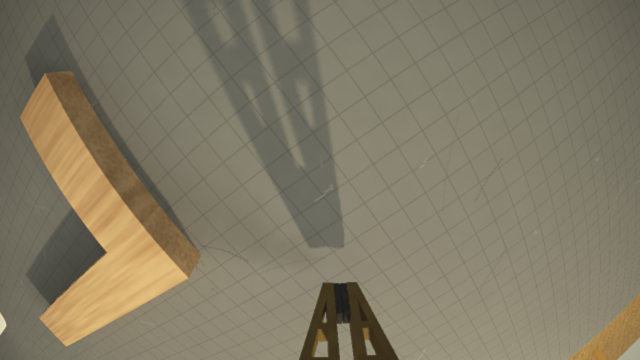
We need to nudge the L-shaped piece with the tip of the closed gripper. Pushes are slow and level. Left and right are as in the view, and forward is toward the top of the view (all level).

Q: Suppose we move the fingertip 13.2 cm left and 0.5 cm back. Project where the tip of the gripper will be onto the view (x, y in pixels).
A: [78, 273]

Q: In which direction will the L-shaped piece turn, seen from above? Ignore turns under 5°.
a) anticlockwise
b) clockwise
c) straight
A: c

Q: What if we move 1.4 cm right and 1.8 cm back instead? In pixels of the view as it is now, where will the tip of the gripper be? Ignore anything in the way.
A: [371, 316]
